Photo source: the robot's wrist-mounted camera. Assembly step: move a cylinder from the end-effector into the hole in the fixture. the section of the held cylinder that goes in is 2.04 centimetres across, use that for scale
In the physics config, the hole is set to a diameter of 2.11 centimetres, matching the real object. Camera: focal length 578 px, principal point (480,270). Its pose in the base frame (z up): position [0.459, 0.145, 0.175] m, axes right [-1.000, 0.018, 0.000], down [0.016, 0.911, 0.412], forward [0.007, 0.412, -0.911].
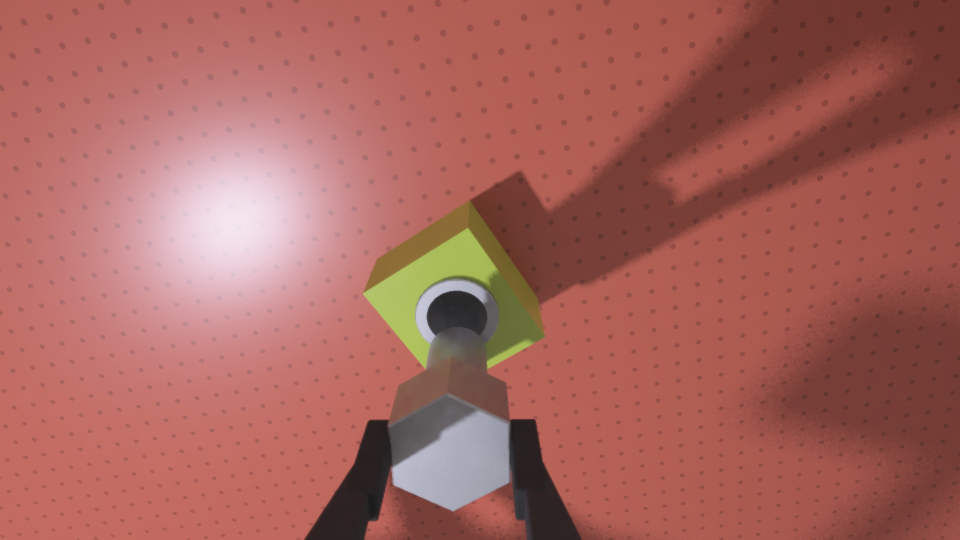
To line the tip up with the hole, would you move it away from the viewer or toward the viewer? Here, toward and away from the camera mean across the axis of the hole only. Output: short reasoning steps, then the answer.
Tip at (457,353), hole at (456,317)
Gap along the axis ≈ 2.3 mm
Pushed straight in, it lands at (458,350)
Its miss has a component of 32.1 px away from the viewer
Scale that way ≈ 2.47 px/mm
Offset = 32.1 / 2.47 = 13.0 mm
So: Toward

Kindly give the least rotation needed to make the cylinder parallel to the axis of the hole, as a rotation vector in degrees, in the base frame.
[-6, 0, 0]

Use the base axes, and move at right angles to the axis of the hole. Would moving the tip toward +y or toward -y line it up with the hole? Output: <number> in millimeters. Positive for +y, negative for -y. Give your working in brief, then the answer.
Move to the right ≈ -1.1 mm, along [-1.00, 0.09, 0.00]
Move away from the viewer ≈ -13.0 mm, along [0.09, 1.00, 0.00]
y: -1.1 × 0.09 + -13.0 × 1.0 = -13.1 mm
So: -13.1

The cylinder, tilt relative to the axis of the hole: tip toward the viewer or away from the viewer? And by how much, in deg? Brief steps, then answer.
If it were straight, the cylinder would be seen about 33° from end-on
It's seen about 26° from end-on
Its tail end leans 33 - 26 = 7° toward the viewer, so its tip points away from the viewer
So: Away, 7 degrees
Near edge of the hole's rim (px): (458,290)
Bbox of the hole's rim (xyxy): [426, 290, 487, 343]
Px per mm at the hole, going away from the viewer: 2.5
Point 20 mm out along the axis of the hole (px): (454,348)
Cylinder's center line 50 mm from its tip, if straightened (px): (451,453)
